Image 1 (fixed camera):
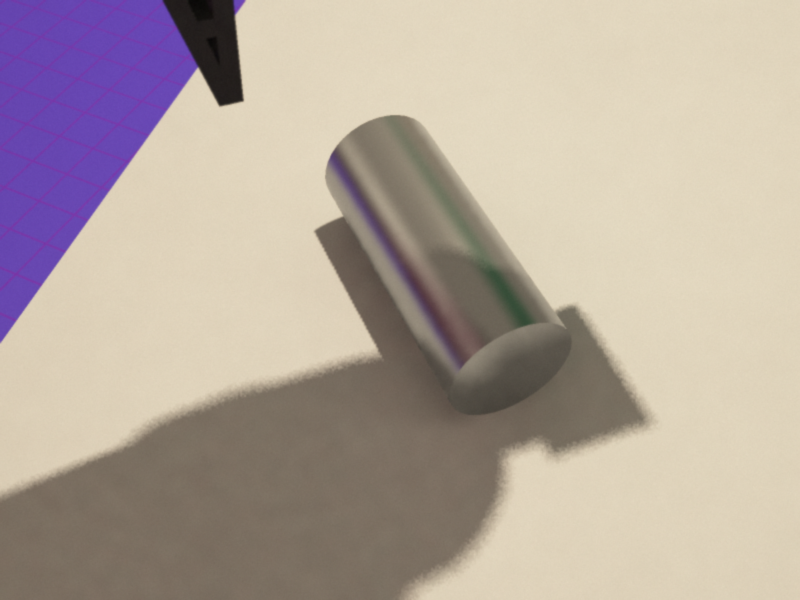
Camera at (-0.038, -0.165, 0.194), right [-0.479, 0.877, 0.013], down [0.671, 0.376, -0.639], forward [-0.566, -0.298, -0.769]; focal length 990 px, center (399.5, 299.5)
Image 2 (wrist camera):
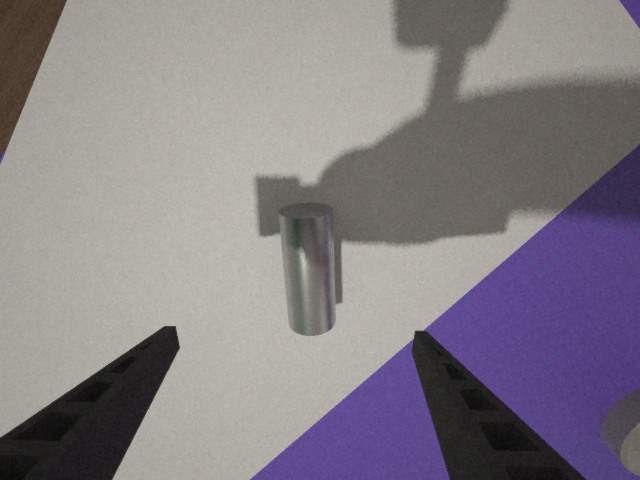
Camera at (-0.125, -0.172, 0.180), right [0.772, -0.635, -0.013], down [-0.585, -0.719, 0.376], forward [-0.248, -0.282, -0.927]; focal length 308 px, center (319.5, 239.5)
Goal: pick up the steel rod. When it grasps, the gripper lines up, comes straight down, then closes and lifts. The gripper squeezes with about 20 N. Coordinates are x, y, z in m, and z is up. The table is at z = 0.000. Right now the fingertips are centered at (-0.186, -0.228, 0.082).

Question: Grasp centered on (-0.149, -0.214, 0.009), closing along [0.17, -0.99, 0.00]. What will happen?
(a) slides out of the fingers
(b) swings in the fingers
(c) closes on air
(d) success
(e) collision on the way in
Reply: a
